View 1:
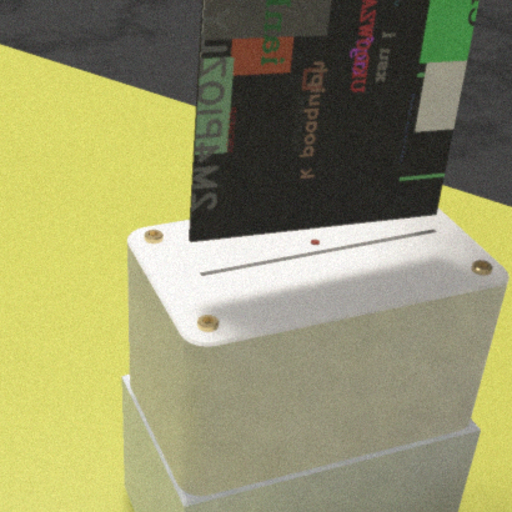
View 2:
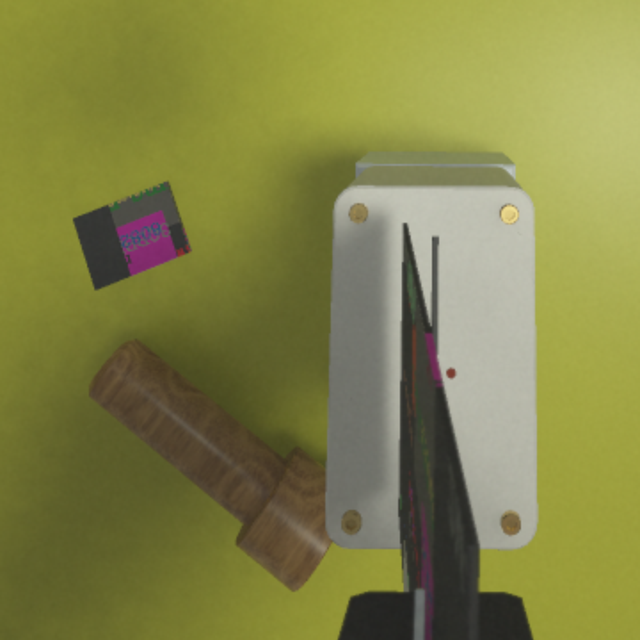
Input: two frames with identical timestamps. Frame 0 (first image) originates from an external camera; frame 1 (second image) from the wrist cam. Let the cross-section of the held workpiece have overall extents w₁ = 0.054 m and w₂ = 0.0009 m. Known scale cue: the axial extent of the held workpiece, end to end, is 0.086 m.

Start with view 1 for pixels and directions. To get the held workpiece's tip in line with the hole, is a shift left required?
no

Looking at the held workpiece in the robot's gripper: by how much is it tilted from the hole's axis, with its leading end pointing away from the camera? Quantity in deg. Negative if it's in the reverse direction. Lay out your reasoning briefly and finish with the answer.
If it were straight, the held workpiece would be seen about 59° from end-on
It's seen about 66° from end-on
Its tail end leans 66 - 59 = 7° away from the camera, so its leading end points toward the camera
=> -7

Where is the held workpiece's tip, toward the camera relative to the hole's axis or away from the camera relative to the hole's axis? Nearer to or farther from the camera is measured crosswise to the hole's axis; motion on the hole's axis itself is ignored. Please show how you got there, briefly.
View 1: leading end at (317, 227), hole at (322, 251)
View 2: leading end at (402, 365), hole at (434, 372)
Let g be the gap along the axis, d the offset away from view 1's camera, and s the offset to the right in view 1
s ≈ -1.5 mm
In view 1 it looks 4.5 mm out along the axis: 0.85 g + 0.53 d = 4.5
In view 2 it looks -6.1 mm across the axis (right is positive): 0.87 d - 0.49 s = -6.1
Solving: g = 10.2 mm, d = -7.9 mm
=> toward
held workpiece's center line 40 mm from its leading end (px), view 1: (345, 18)
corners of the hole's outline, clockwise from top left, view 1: (203, 271), (430, 229), (433, 232), (205, 275)
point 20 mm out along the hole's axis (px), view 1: (333, 165)
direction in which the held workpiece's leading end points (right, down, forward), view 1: [-0.05, 0.86, 0.51]
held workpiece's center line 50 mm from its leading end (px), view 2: (424, 562)
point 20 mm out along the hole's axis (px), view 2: (433, 418)
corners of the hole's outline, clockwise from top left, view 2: (432, 240), (438, 240), (436, 511), (429, 511)
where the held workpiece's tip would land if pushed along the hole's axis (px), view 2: (405, 345)
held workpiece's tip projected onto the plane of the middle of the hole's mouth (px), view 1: (312, 271)
